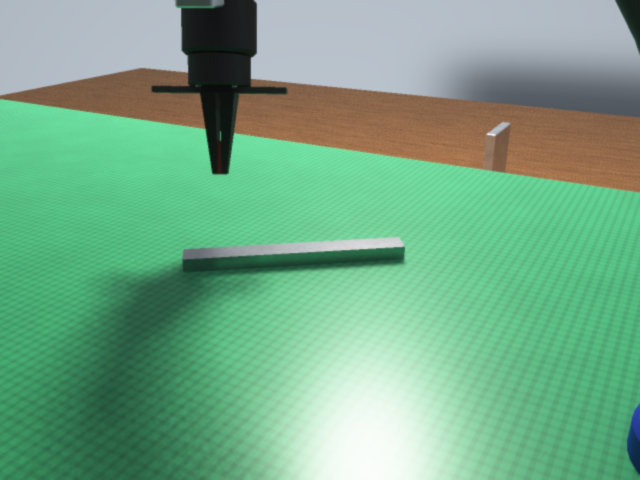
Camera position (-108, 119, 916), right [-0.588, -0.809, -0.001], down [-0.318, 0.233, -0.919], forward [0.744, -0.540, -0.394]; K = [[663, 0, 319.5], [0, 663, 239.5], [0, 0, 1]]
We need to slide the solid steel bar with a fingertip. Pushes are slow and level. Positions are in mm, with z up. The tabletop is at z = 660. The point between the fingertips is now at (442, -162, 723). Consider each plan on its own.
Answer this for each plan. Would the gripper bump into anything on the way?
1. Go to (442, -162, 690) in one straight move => No.
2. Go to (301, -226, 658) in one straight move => Yes.
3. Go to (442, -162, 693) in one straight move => No.
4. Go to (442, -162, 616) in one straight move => Yes.
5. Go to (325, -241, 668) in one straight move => Yes.
